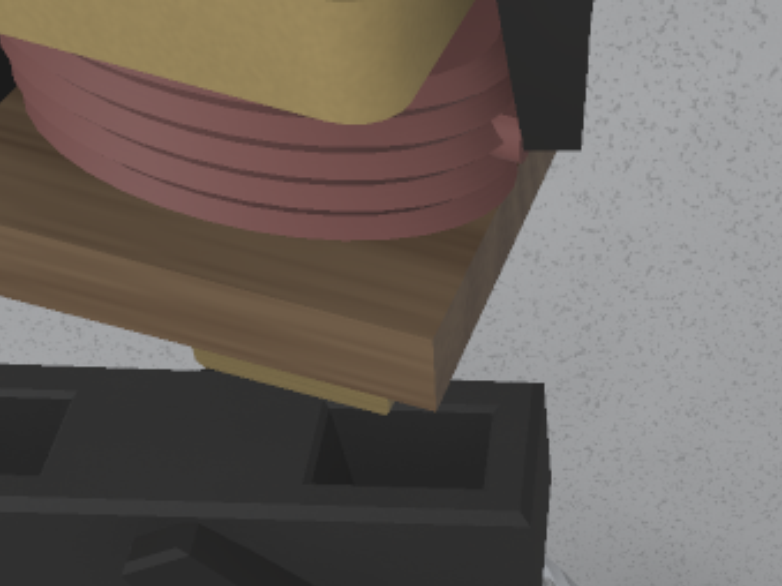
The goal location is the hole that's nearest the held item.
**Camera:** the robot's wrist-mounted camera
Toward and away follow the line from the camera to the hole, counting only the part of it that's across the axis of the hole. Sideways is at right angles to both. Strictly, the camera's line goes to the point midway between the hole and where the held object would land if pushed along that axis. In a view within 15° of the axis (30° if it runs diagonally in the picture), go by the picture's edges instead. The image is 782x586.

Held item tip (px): [316, 353]
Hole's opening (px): [403, 443]
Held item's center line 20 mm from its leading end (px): [297, 241]
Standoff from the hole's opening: 27 mm
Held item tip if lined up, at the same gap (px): [373, 323]
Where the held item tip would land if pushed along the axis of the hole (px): [354, 473]
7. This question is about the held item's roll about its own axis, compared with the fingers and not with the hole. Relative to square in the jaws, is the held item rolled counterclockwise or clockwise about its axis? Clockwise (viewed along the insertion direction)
Clockwise
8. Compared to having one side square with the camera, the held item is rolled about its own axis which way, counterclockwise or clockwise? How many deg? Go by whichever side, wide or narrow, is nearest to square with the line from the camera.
29.1° clockwise
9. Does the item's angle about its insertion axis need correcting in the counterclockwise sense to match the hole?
Yes.
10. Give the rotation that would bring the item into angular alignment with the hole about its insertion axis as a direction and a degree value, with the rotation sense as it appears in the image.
anticlockwise 12.0 deg
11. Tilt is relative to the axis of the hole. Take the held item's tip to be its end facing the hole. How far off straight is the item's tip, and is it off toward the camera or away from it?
2.2°, away from the camera
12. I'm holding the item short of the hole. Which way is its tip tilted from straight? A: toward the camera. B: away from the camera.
B
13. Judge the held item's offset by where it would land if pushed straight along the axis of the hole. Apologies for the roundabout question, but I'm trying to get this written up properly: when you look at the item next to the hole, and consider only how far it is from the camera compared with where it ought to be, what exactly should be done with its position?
Move it farther from the camera
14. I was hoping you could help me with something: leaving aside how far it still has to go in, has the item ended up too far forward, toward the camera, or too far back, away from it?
forward
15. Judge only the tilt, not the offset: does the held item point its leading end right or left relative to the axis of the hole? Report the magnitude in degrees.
5.5° left
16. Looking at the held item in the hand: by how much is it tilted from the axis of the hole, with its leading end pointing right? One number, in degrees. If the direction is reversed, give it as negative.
-5.5
